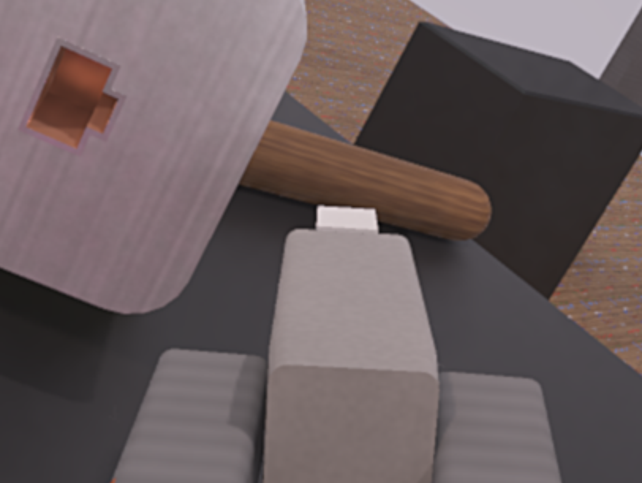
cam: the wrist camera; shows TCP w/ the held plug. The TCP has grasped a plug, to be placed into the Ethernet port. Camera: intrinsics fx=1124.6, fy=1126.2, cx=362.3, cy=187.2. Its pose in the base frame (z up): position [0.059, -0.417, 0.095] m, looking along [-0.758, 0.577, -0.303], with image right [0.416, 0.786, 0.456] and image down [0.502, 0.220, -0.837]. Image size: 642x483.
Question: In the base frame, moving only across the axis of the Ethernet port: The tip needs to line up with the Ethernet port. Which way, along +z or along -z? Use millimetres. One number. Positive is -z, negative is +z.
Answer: 1.8

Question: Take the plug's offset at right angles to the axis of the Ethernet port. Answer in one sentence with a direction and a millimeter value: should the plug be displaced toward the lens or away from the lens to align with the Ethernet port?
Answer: It should be displaced 8.3 mm toward the lens.

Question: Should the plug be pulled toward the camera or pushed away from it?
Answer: pulled

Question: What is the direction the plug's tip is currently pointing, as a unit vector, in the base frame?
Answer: [-0.86, 0.50, -0.13]

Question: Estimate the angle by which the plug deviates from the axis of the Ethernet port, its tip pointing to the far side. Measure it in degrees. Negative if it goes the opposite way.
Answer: 9

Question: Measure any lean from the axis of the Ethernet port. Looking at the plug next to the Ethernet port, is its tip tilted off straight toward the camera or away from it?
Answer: Its tip is tilted off away from the camera.

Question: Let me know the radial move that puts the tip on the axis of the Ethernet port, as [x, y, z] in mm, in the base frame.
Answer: [-14.4, -33.6, -1.8]

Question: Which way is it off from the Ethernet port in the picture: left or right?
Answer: Right

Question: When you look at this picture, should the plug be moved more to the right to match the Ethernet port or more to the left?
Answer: left

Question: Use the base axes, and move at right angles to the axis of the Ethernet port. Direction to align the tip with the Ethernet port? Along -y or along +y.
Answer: -y

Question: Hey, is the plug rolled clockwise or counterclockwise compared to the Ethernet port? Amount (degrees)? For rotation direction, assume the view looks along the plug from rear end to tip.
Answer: counterclockwise, 23°

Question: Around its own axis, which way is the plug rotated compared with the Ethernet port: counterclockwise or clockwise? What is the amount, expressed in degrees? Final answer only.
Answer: counterclockwise, 23°

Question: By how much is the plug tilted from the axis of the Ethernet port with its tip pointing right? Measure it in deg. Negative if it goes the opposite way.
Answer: 5

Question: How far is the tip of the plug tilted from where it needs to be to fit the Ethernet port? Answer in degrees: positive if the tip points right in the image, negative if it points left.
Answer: +5°

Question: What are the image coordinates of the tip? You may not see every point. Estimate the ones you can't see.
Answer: (343, 255)

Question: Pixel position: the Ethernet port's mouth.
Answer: (69, 97)

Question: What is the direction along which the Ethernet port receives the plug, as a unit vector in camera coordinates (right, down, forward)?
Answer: [-0.07, -0.37, 0.92]

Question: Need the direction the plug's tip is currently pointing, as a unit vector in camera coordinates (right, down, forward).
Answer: [-0.03, -0.22, 0.98]

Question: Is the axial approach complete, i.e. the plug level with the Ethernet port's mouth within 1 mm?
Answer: no

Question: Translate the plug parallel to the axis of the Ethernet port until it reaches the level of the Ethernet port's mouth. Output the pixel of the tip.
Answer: (336, 201)
